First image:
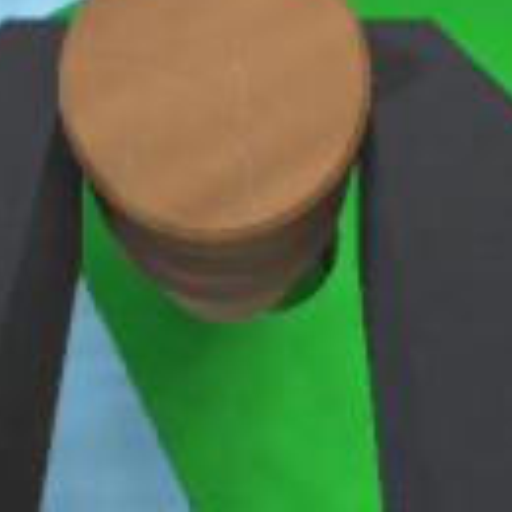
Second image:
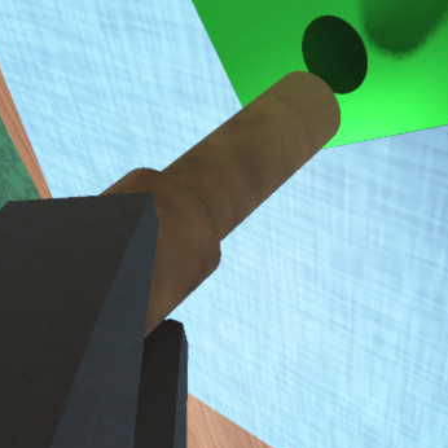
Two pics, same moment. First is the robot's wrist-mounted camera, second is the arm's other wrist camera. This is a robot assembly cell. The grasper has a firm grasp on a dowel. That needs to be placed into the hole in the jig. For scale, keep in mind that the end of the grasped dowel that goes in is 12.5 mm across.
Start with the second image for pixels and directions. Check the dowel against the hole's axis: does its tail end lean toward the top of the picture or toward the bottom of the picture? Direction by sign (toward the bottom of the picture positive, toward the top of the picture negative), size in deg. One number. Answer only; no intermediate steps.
+2
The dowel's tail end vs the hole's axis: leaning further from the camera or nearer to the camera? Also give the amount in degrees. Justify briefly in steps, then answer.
If it were straight, the dowel would be seen about 45° from end-on
It's seen about 43° from end-on
Its tail end leans 45 - 43 = 2° nearer to the camera, so its leading end points further from the camera
Answer: 2° nearer
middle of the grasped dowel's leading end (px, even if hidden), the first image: (227, 243)
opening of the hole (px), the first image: (264, 234)
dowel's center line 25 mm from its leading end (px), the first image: (223, 192)
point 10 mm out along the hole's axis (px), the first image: (265, 210)
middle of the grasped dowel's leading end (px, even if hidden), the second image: (311, 105)
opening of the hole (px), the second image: (333, 56)
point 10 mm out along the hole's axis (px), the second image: (298, 81)
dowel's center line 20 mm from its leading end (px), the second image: (236, 168)
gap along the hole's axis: 10.2 mm
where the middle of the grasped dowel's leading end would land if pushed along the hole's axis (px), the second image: (346, 78)
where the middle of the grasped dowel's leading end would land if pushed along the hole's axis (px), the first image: (228, 266)
